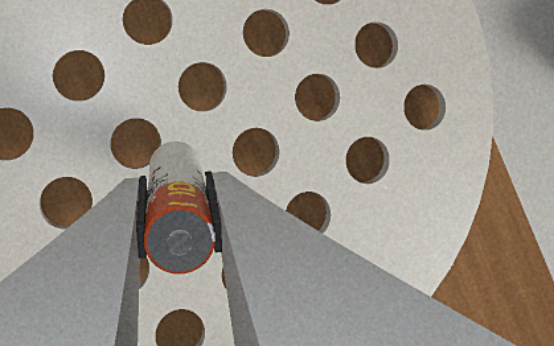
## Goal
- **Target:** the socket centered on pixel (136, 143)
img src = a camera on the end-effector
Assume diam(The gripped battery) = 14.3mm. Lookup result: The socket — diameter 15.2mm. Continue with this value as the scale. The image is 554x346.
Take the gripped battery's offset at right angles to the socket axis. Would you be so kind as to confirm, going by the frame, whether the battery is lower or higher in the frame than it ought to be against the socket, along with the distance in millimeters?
Lower, 5.1 mm
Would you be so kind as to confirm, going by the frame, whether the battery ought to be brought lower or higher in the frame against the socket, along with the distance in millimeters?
Higher, 5.1 mm
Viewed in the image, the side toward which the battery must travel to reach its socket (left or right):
Left
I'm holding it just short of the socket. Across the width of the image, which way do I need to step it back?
To the left.
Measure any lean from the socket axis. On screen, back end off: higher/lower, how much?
Lower, 9.3°
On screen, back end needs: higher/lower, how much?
Higher, 9.3°
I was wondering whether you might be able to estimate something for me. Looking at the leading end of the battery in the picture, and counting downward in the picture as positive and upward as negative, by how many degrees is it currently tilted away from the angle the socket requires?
-9.3°
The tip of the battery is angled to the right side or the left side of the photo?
It is angled to the right side.
